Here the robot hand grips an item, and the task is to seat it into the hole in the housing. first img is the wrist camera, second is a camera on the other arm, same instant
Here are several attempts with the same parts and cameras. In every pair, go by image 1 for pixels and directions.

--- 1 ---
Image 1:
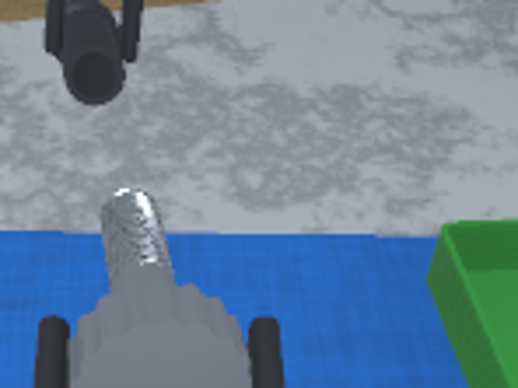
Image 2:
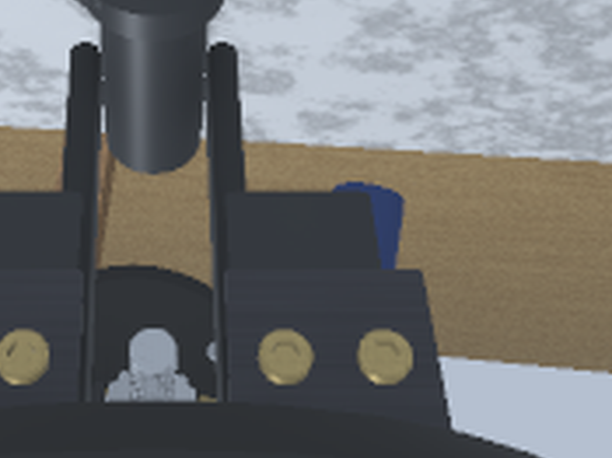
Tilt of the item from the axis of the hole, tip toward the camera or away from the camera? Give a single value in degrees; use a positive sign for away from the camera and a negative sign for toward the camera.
-3
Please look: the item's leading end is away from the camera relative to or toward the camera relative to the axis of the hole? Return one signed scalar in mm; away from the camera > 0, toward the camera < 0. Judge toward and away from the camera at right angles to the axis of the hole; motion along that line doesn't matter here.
-0.1
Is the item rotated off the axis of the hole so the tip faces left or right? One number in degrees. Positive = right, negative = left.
2
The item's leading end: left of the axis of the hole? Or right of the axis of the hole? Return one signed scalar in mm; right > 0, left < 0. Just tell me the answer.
-0.1

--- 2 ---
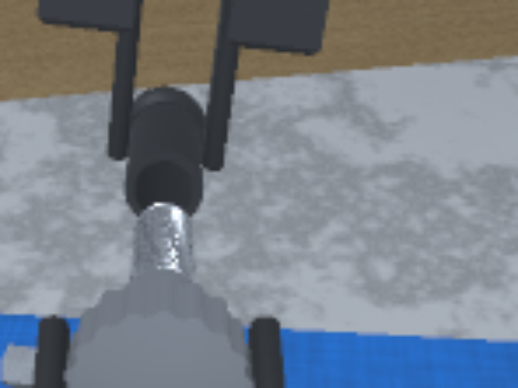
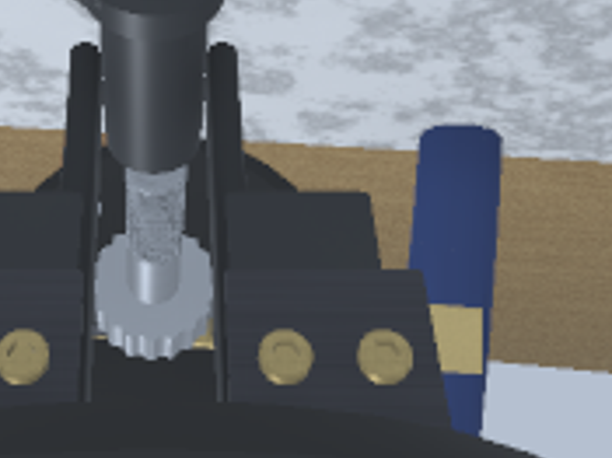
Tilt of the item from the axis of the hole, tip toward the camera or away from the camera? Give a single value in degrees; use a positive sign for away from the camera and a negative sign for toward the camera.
-2
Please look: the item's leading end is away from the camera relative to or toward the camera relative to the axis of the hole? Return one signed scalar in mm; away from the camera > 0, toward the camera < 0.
1.9
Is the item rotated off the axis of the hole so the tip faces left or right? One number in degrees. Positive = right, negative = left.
1
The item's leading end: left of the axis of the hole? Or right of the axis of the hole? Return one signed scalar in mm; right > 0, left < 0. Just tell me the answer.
0.1
